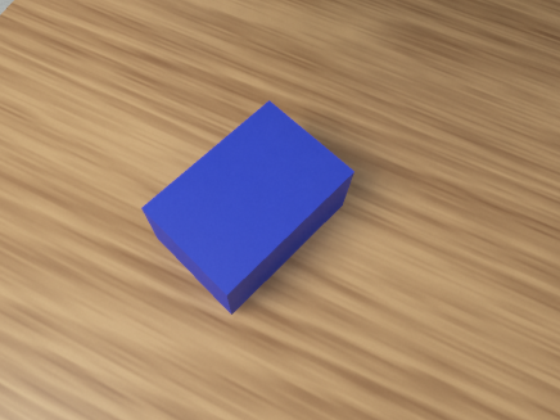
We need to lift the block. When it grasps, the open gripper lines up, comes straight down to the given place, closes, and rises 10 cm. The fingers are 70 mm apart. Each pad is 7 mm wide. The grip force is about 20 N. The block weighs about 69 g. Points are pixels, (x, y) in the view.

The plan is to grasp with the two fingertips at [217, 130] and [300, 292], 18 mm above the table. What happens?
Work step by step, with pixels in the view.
Way in: clear.
The fingers overlap it by 12 mm from their tips.
Width at the pads: 45 mm
Once gripped, the pads press on it about 20° from head-on.
Weight: about 69 g
Center of mass: [250, 206], 1 mm horizontally from the middle of where it's gripped
The pads can hold that.
Answer: It's held firmly, and lifts cleanly.
